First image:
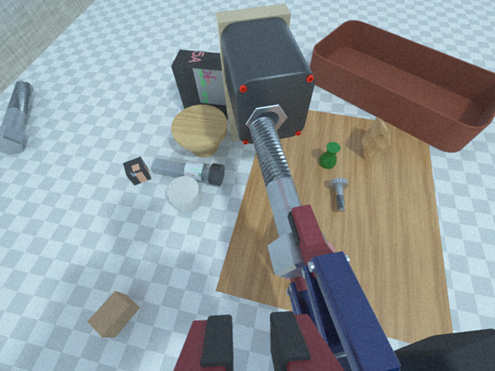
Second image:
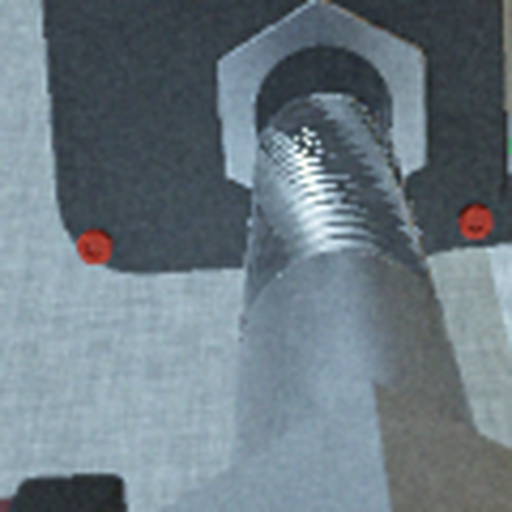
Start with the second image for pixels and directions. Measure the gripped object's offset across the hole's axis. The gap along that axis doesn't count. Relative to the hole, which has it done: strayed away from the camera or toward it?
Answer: away
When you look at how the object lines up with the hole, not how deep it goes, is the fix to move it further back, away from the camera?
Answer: No
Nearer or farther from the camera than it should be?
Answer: farther
